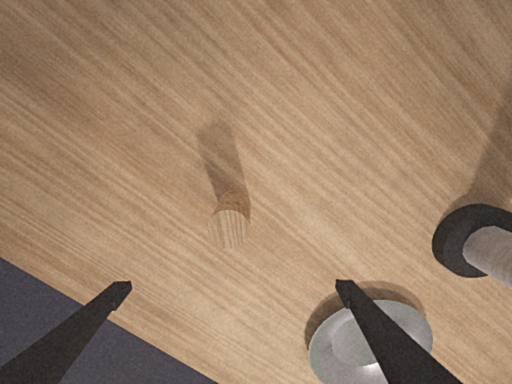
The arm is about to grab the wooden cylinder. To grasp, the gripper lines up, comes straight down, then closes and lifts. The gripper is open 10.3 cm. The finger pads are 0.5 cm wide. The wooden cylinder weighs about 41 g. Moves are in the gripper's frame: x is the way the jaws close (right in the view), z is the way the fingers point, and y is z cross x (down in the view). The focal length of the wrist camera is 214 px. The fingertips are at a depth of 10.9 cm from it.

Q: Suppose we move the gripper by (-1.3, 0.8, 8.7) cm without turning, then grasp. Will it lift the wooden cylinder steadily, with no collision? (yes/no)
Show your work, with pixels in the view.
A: Open fingertips: (171, 225) and (284, 225)
Their height above the table: 5.5 cm
Way in: clear.
The fingers overlap it by 1.0 cm from their tips.
Width at the pads: 3.5 cm
Once gripped, the pads press on it head-on.
Weight: about 41 g
Center of mass: (232, 215), 0.1 cm horizontally from the middle of where it's gripped
The pads can hold that.
Answer: yes
